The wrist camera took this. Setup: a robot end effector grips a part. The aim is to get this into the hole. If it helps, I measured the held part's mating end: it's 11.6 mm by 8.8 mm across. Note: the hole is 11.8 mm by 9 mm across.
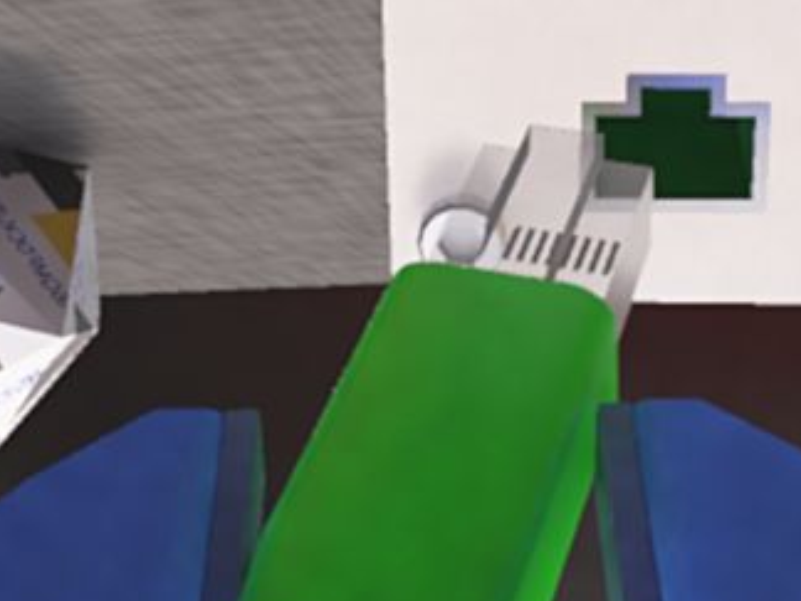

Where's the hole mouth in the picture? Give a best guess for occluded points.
[674, 157]
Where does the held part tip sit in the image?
[568, 192]
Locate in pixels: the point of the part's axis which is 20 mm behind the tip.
[483, 394]
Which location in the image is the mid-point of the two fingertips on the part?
[428, 438]
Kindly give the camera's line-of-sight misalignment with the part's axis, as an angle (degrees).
41
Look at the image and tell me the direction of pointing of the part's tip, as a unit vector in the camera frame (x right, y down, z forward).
[0.30, -0.59, 0.75]
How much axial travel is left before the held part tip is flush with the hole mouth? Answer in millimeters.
13 mm
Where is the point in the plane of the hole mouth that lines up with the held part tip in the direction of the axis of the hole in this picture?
[570, 121]
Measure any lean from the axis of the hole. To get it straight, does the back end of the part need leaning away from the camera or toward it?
Toward the camera
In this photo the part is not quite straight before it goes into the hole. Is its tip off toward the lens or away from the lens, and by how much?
Toward the lens, 14°
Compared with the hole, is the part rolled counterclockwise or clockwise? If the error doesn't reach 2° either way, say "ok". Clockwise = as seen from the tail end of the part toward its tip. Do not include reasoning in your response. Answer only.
ok
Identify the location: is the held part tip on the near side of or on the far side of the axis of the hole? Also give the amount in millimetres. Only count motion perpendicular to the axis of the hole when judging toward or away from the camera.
3 mm to the near side
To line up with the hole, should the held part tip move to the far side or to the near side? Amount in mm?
3 mm to the far side
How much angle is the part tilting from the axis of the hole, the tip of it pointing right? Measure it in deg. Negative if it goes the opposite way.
+15
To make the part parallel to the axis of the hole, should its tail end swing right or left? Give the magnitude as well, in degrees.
15° right
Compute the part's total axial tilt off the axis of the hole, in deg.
20
